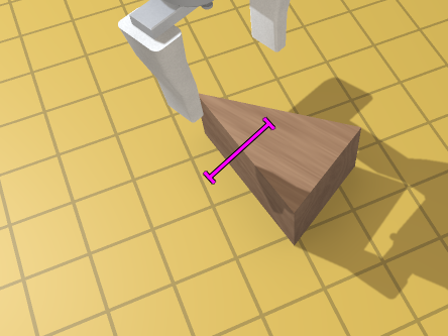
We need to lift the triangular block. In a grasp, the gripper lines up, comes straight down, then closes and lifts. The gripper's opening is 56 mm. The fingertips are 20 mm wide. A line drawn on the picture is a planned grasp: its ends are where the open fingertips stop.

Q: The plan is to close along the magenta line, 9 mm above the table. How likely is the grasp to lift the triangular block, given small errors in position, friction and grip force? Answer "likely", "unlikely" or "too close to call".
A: likely
